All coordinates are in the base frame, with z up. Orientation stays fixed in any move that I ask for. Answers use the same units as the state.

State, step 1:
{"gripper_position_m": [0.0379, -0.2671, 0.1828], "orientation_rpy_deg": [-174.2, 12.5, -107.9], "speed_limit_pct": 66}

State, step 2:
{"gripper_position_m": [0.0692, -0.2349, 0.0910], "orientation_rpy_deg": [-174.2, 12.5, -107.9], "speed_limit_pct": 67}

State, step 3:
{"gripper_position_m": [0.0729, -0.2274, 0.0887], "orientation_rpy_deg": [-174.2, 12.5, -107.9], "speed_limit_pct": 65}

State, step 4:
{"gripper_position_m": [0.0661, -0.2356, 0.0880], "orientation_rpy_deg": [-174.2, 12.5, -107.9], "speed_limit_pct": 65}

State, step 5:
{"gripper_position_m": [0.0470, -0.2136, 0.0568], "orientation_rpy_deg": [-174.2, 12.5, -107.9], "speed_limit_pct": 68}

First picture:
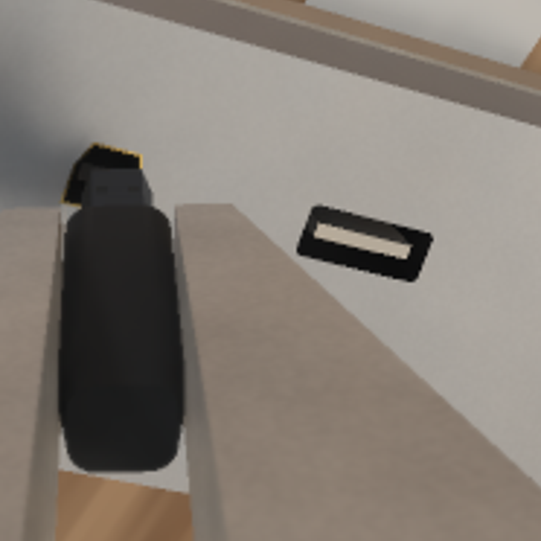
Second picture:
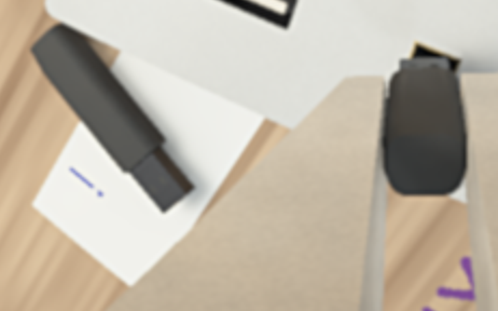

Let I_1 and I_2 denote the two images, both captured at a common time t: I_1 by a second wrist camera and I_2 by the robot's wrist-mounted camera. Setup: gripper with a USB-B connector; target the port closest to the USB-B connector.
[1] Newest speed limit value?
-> 68%

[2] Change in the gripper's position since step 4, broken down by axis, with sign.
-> [-0.0191, 0.0220, -0.0312]
